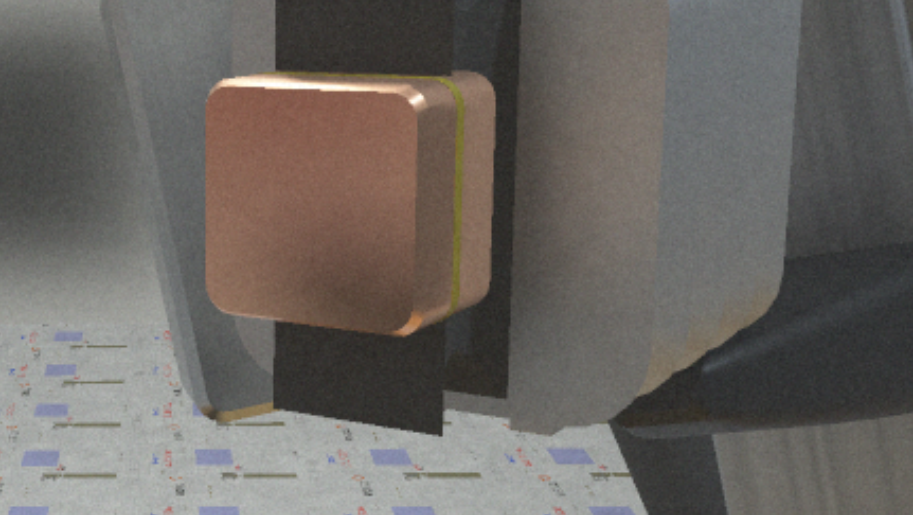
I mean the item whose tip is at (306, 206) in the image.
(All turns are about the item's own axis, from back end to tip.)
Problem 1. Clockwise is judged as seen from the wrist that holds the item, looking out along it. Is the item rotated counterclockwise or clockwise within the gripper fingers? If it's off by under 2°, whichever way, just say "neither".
Counterclockwise
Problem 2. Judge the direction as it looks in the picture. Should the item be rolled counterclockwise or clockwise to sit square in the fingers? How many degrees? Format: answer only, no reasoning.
Counterclockwise, 14°
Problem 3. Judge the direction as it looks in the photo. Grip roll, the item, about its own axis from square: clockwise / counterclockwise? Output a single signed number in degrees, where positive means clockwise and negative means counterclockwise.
+14
